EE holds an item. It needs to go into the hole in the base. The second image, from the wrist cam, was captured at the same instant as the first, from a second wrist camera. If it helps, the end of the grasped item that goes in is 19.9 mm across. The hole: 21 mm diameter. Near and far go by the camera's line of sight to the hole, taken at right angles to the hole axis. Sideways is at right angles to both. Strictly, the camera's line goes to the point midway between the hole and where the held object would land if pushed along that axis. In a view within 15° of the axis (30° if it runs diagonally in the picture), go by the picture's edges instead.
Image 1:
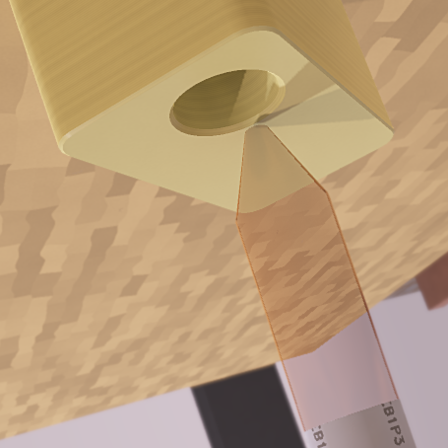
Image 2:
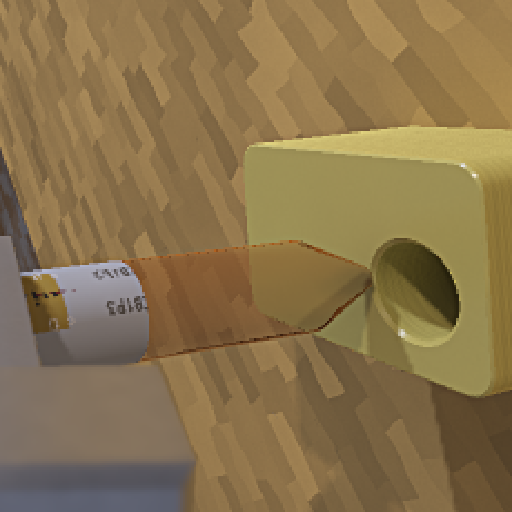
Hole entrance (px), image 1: [228, 104]
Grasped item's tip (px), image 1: [256, 130]
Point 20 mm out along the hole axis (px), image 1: [263, 197]
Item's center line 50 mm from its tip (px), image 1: [332, 357]
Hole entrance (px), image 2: [412, 291]
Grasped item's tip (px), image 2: [364, 276]
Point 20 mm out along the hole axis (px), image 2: [339, 307]
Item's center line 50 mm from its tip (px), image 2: [176, 303]
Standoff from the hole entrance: 1.6 mm
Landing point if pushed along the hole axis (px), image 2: [369, 275]
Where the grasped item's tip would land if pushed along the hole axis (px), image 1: [254, 124]

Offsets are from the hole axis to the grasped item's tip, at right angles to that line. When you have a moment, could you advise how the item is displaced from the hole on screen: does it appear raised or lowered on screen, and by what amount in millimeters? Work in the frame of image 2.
Raised, 5.1 mm

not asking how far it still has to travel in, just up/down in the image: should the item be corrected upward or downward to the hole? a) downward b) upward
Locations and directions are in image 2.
a

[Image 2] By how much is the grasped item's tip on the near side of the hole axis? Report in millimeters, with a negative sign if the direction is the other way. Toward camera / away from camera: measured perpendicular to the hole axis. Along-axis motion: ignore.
-10.3

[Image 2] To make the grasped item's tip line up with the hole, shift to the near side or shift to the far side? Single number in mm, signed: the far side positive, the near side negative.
-10.3

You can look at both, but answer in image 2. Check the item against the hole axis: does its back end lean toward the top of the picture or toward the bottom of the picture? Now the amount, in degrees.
Up, 2°

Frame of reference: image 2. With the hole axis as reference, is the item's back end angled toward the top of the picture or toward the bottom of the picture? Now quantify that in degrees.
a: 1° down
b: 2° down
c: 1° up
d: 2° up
d
